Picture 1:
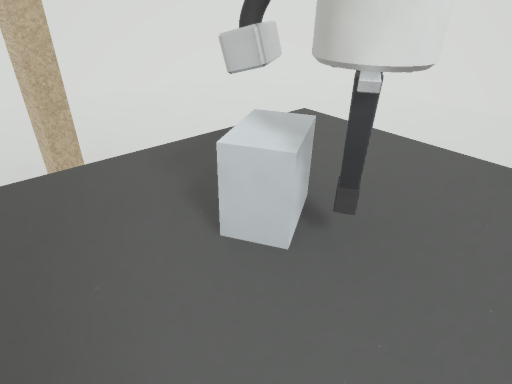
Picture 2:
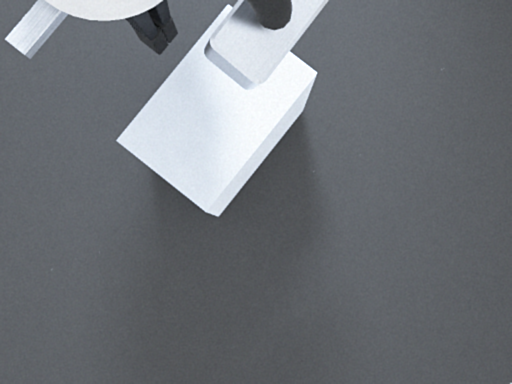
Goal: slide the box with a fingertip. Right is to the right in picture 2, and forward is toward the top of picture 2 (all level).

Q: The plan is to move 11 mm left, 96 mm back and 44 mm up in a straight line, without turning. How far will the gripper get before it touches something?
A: About 61 mm
